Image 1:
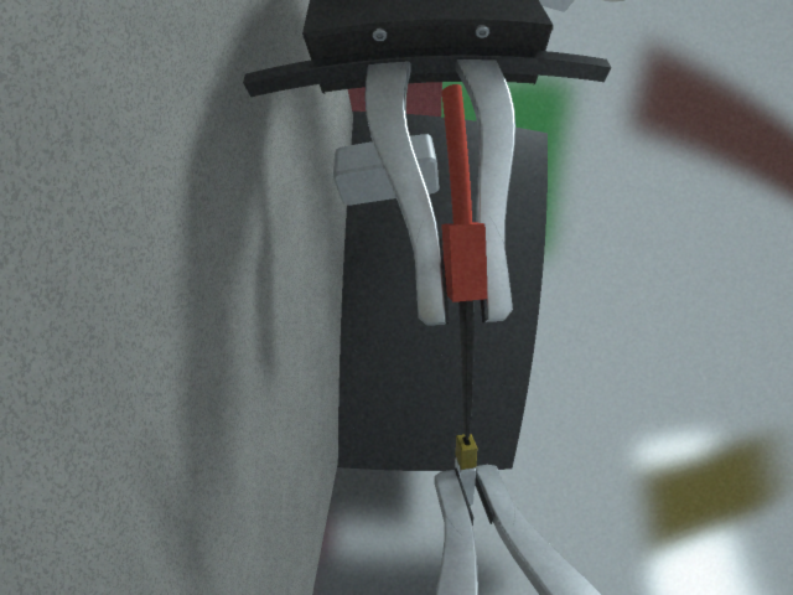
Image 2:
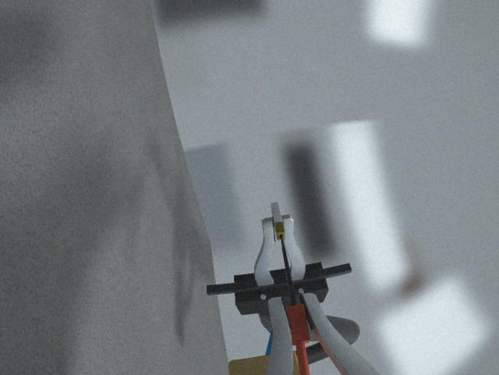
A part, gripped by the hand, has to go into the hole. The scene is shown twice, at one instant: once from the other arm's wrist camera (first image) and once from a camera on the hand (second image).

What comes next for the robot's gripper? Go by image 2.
It's lined up and straight, so slide it straight in.
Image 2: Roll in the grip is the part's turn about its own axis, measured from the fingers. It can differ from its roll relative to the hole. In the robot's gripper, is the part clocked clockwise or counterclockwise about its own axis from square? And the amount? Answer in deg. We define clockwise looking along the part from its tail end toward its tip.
Unclear from this view: somewhere between 2° counterclockwise and 35° counterclockwise. I'd look again from closer, or from another side.
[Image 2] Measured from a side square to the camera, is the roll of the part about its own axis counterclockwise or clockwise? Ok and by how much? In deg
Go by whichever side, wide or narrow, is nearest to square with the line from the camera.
Can't tell exactly from this view: somewhere between 38° clockwise and 21° counterclockwise. A closer look or another angle would help.
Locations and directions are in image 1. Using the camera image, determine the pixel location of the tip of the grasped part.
x=466, y=437
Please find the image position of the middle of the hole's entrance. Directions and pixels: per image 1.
x=466, y=441
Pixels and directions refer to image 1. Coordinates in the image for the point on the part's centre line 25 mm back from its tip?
x=467, y=356
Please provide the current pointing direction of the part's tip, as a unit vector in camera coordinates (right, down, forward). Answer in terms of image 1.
[0.08, 0.96, 0.25]
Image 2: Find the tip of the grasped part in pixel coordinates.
x=281, y=238
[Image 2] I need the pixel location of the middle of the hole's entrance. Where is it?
x=281, y=236
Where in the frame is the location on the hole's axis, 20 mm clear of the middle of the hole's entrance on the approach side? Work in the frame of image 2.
x=287, y=268
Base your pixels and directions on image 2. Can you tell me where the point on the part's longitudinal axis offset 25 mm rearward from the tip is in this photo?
x=289, y=278
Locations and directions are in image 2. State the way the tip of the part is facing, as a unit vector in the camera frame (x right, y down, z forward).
[-0.06, -0.68, 0.73]
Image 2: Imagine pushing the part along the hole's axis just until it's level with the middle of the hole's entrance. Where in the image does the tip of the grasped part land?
x=281, y=236
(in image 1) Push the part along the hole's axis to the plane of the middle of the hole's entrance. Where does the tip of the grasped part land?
x=466, y=441
